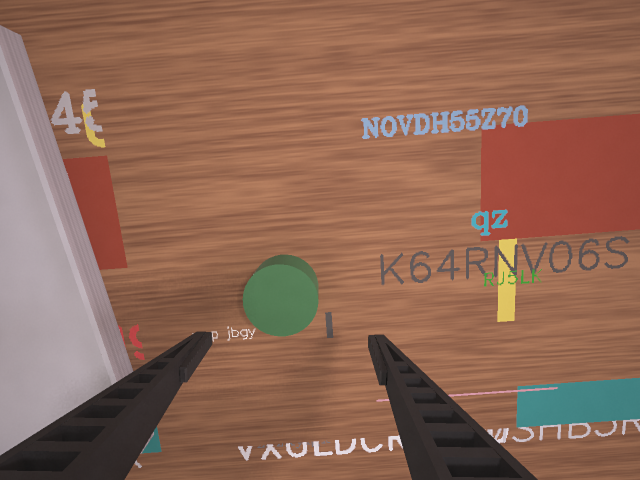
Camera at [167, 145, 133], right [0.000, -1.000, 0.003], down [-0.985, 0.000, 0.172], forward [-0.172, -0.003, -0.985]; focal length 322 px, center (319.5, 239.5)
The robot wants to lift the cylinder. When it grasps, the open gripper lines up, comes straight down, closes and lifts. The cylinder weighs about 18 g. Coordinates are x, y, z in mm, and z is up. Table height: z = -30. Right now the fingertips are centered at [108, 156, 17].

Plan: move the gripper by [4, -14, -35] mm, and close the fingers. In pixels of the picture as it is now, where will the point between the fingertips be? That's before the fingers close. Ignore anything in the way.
[324, 298]

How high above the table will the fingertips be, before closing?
12 mm

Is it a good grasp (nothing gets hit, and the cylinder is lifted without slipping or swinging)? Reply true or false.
false

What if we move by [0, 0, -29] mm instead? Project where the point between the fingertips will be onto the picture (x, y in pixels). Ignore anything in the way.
[295, 309]

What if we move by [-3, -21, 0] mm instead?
[343, 347]
